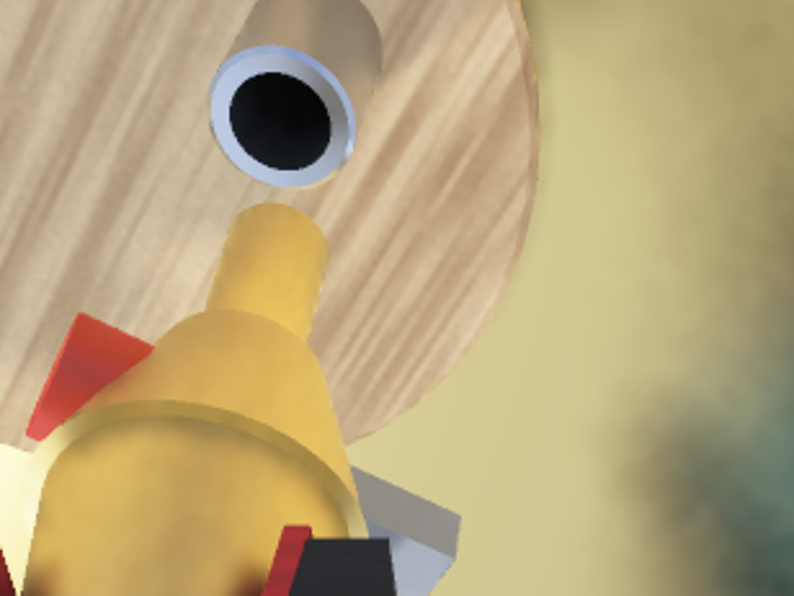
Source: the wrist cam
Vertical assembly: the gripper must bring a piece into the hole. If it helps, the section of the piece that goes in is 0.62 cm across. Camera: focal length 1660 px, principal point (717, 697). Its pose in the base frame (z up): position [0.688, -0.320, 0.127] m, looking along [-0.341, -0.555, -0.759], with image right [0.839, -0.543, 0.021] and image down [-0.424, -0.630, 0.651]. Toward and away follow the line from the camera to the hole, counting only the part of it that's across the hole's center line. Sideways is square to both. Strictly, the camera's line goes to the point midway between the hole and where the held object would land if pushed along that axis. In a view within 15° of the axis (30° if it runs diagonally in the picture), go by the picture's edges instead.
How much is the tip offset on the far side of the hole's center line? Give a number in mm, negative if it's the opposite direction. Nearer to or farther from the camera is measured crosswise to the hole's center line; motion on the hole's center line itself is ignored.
2
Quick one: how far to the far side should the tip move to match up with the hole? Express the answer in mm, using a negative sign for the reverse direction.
-2
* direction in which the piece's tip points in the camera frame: [-0.01, -0.76, 0.65]
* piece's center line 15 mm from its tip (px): (236, 395)
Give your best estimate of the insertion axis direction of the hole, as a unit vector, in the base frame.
[0.00, 0.00, -1.00]
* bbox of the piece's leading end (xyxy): [229, 200, 329, 284]
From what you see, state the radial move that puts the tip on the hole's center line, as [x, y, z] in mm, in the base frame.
[0.3, 3.3, 0.0]
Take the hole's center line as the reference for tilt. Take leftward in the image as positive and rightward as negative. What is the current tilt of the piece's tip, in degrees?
4°
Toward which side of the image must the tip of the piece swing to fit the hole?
Right
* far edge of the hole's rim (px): (262, 164)
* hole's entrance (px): (280, 122)
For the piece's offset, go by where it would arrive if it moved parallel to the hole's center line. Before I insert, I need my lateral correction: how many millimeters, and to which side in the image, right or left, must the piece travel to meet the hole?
3 mm, left
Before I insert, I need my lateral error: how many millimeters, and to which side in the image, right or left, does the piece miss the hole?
3 mm, right
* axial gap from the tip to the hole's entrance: 12 mm
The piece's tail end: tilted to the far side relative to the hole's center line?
yes
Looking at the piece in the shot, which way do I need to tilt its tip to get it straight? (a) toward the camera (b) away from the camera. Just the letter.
b
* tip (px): (279, 243)
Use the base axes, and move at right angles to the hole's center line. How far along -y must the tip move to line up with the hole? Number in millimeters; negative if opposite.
-3
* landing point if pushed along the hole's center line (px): (311, 164)
